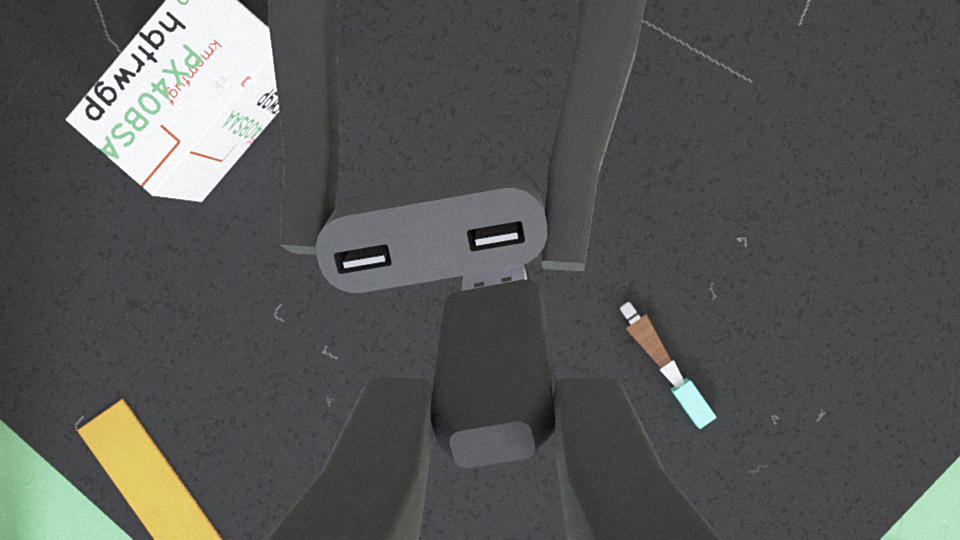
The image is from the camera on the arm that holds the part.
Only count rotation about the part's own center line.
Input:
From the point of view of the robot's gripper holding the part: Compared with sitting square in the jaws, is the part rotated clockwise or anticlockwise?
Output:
anticlockwise
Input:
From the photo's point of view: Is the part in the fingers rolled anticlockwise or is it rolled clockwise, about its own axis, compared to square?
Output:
anticlockwise
